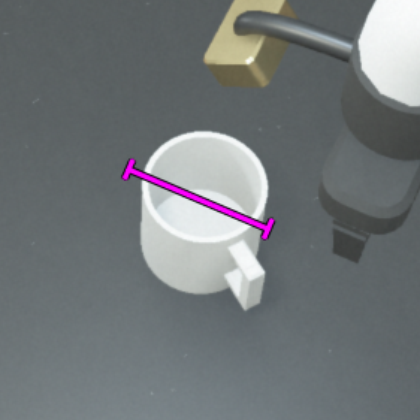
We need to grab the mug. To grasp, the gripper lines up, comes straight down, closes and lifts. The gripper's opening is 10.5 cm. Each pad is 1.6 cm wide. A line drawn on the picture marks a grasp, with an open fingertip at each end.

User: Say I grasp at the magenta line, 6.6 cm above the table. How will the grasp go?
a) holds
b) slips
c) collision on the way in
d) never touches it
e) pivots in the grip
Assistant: a
